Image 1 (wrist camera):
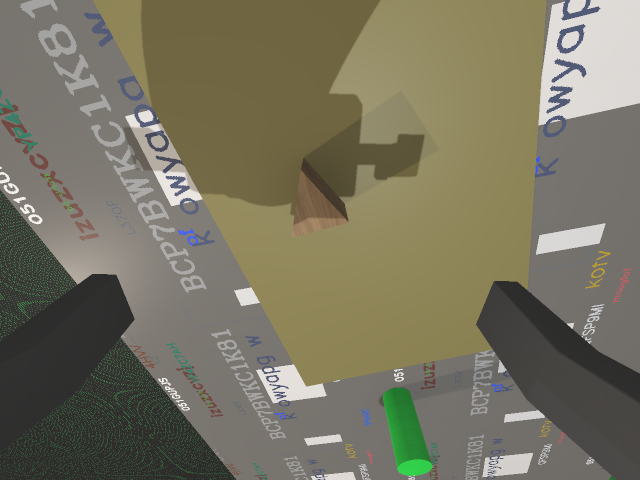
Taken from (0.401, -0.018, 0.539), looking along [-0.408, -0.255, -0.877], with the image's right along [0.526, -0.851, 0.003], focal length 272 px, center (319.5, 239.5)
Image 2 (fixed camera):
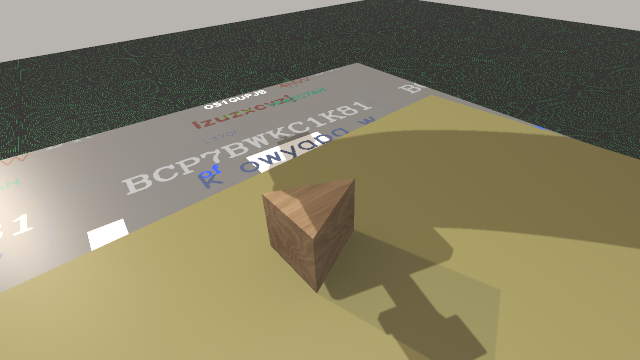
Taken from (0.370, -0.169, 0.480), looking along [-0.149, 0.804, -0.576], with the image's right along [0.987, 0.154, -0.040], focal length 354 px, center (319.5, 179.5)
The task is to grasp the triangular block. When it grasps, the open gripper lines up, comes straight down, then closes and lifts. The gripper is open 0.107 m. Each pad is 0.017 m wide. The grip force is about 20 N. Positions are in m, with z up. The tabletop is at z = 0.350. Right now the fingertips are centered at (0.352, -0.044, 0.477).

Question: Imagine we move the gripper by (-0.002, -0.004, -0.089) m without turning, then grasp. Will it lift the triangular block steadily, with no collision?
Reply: No.
